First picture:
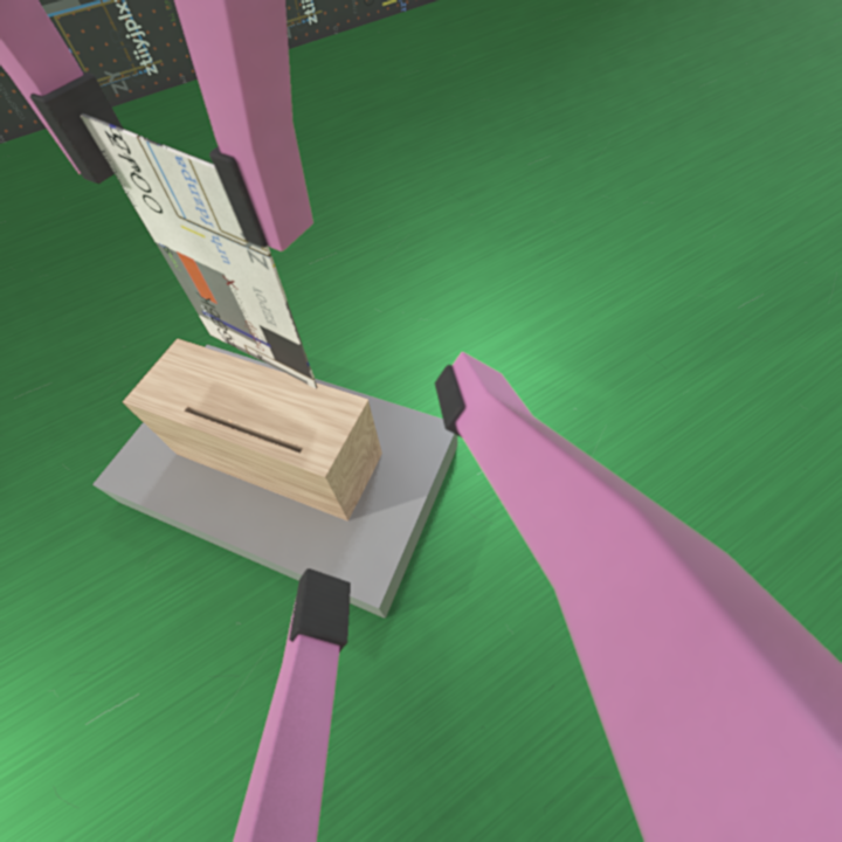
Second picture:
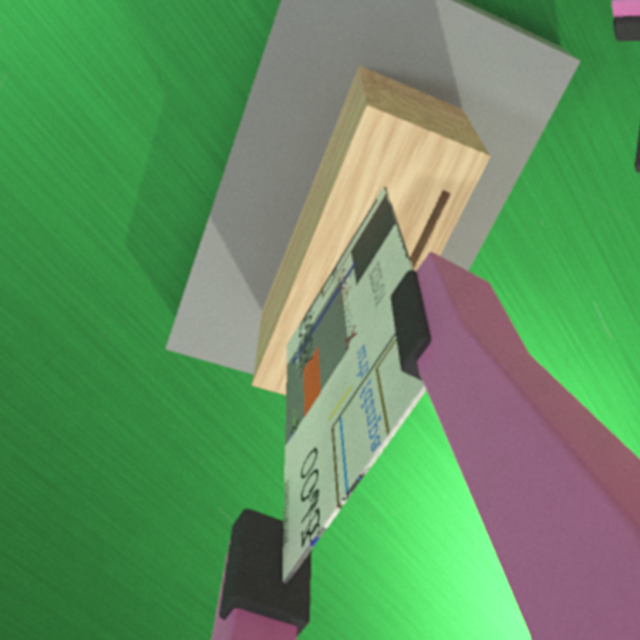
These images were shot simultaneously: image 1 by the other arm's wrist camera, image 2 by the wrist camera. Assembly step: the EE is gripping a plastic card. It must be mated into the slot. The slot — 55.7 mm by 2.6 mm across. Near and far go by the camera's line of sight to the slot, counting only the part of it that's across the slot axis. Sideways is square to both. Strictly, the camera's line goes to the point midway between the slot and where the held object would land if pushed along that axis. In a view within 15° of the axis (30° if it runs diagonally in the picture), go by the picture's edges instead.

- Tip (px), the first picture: (262,360)
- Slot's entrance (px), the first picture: (241,428)
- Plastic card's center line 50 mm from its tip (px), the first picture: (213,260)
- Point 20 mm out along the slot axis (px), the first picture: (221,400)
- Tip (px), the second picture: (334,269)
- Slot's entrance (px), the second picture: (407,272)
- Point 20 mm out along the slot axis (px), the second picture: (414,306)
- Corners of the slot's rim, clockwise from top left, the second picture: (442,189), (451,193), (375,345), (368,343)
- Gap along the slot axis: 15.5 mm
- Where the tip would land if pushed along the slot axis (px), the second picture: (333,244)
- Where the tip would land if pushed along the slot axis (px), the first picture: (274,383)
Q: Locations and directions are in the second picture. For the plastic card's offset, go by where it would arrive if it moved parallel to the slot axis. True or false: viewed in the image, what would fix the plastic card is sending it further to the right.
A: True
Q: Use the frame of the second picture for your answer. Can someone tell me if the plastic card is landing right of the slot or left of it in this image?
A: It's landing left of it.
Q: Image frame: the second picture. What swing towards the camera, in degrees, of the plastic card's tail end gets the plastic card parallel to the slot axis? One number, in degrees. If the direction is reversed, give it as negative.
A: -2
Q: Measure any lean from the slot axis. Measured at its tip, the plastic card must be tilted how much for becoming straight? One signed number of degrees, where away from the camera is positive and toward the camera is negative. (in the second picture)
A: -2°
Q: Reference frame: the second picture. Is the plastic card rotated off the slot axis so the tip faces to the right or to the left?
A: Left
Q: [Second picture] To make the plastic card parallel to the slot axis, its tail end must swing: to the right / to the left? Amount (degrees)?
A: Left, 2°
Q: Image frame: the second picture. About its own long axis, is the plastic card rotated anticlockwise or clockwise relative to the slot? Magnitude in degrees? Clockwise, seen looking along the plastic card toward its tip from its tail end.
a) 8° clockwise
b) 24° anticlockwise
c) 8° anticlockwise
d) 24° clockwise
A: a
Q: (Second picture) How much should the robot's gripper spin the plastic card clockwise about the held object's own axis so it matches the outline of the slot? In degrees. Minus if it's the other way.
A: -8
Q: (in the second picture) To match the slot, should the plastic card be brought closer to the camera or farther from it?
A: Farther
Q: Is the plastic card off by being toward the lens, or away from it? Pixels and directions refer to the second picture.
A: Toward the lens, 12.3 mm.
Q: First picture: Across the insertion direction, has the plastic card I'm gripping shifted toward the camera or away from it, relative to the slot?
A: It has shifted away from the camera.
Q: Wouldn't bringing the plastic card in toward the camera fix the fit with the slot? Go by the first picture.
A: Yes
